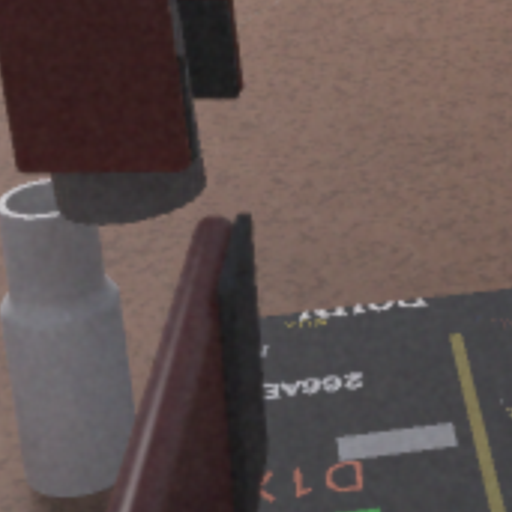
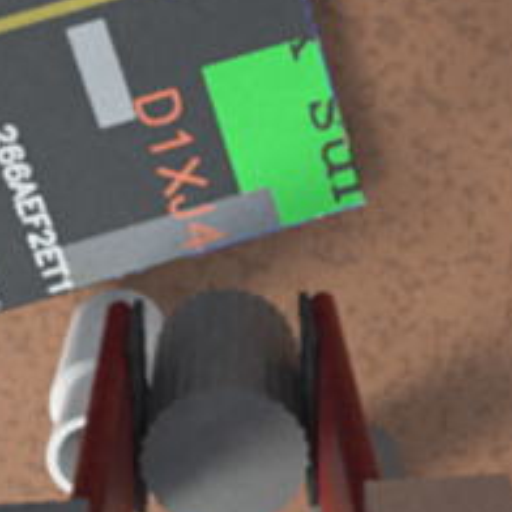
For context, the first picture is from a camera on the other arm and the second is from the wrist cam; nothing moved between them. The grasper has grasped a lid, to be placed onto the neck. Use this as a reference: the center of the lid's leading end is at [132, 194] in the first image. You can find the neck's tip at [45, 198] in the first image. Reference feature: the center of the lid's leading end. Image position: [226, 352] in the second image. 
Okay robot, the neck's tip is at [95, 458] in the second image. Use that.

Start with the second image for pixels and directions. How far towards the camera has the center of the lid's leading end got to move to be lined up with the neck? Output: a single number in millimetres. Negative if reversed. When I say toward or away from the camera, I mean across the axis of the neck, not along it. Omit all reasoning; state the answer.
-24

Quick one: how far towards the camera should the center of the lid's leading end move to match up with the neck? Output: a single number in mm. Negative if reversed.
-24

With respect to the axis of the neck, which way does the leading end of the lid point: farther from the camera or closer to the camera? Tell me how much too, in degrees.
4° closer

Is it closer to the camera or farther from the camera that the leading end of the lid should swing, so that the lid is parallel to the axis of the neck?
Farther
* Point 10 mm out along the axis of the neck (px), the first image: [37, 140]
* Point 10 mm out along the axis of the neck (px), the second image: [89, 491]
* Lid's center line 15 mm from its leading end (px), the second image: [225, 406]
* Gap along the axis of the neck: 11 mm
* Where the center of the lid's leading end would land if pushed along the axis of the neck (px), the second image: [225, 322]
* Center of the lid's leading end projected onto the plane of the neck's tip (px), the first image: [141, 263]
